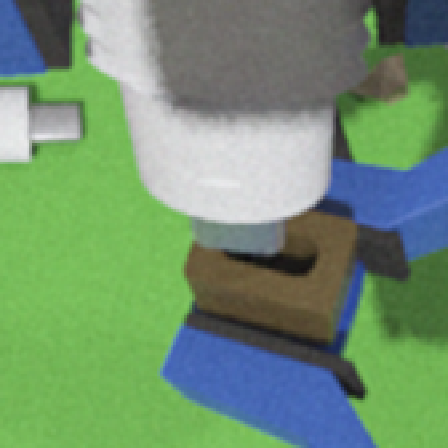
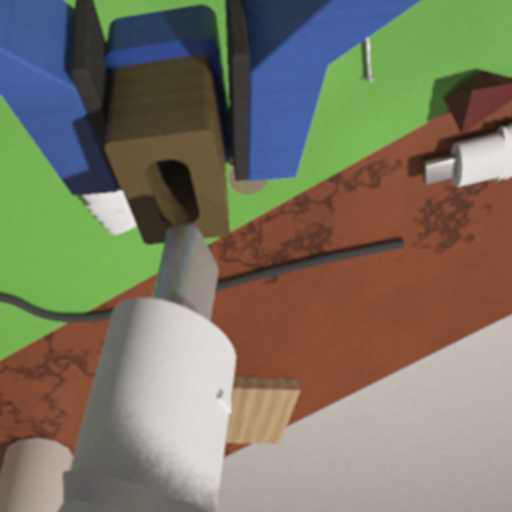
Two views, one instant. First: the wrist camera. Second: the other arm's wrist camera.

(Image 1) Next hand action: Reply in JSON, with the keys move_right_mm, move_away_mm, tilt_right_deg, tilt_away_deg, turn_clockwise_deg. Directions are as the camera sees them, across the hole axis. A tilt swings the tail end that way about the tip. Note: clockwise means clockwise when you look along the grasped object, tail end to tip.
{"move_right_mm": 3.9, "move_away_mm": 0.7, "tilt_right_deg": -5, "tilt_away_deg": -9, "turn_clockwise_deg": 9}
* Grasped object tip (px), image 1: [238, 236]
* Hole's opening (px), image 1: [269, 248]
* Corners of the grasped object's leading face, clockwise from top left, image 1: [198, 218], [284, 227], [279, 255], [193, 245]
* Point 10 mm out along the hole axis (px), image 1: [265, 222]
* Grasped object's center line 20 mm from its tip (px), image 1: [231, 149]
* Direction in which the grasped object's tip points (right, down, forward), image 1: [0.03, 0.47, 0.88]
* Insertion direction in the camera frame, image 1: [0.08, 0.32, 0.94]
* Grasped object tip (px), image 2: [194, 249]
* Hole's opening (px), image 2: [174, 195]
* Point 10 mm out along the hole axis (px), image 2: [173, 247]
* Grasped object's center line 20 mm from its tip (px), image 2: [170, 373]
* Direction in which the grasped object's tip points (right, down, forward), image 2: [0.14, -0.86, 0.49]
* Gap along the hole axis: 8.5 mm
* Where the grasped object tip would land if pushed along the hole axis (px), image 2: [193, 206]
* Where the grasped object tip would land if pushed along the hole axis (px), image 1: [244, 258]
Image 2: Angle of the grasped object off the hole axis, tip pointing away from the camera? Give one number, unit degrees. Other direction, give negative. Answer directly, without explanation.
-2
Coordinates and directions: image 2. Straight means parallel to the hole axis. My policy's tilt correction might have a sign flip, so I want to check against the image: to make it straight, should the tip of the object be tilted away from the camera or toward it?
The tip should be tilted away from the camera.
